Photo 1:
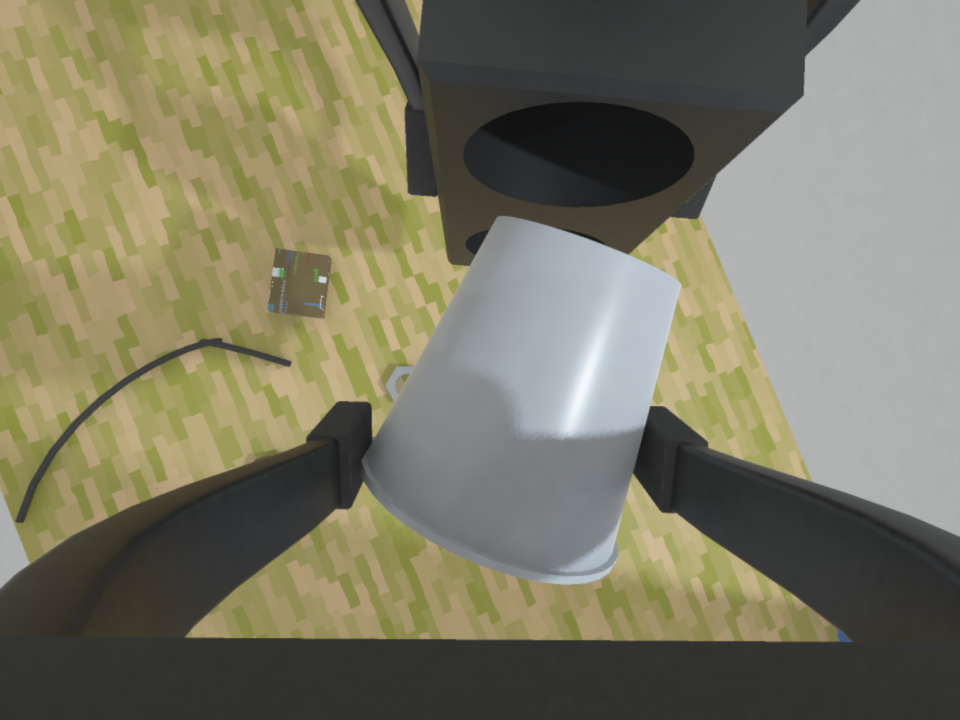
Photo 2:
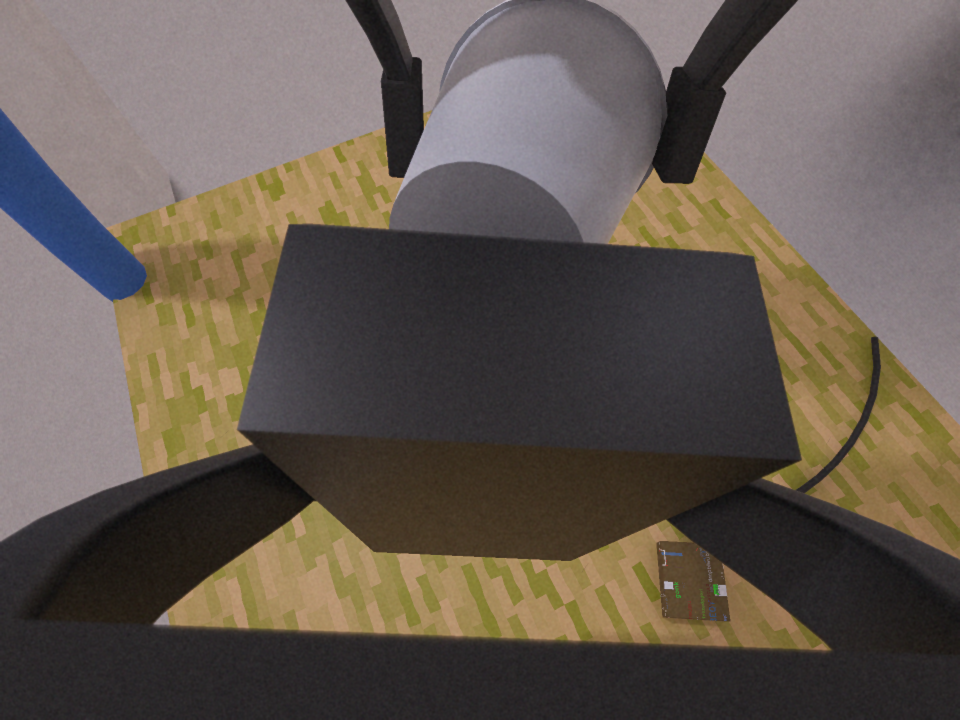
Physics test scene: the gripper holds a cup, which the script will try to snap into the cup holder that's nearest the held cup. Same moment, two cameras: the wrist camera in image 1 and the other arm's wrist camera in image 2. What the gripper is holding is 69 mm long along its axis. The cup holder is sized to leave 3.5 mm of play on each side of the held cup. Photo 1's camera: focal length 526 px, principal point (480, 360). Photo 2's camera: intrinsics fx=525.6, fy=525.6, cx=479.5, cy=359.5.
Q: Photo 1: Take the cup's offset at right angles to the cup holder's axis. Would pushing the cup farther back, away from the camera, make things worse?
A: Yes
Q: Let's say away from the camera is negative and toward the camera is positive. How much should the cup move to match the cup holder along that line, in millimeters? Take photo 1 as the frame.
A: +4.5 mm
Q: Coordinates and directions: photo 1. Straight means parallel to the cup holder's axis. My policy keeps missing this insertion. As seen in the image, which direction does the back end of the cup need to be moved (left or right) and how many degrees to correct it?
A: Right, 18 degrees
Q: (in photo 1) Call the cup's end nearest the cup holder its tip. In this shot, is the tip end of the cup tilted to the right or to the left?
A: It's tilted to the right.
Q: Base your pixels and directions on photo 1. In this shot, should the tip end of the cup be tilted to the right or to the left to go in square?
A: It should be tilted to the left.
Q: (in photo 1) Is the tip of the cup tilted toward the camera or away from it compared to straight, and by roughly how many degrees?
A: Toward the camera, 10°
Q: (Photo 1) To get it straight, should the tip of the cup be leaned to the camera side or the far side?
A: Lean it 10° to the far side.
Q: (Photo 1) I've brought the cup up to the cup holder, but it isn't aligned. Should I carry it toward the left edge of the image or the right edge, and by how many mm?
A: The left edge, 4.4 mm
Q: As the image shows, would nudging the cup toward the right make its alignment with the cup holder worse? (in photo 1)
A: Yes
